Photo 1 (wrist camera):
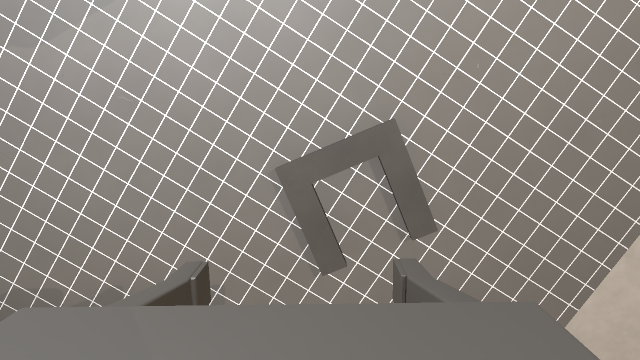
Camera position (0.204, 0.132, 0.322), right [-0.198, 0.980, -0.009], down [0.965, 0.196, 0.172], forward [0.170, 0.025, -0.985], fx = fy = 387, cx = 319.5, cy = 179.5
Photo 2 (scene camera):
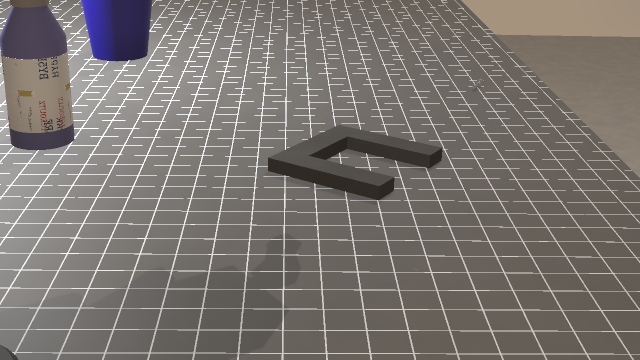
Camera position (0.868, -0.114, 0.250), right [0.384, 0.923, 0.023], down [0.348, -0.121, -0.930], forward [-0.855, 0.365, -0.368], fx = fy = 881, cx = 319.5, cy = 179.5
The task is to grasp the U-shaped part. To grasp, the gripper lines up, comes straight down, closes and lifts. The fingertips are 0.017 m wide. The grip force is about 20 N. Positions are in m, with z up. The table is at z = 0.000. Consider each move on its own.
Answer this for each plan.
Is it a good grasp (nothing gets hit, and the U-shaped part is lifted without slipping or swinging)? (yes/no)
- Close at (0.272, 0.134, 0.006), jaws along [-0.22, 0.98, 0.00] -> yes
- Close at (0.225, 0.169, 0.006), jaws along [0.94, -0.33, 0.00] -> yes
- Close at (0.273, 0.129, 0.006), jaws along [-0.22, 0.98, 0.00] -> yes
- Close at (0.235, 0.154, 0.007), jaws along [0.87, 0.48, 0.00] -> yes
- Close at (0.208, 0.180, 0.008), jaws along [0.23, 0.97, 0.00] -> no
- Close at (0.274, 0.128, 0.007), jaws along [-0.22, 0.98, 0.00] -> yes
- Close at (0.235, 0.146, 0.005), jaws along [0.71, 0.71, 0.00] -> yes
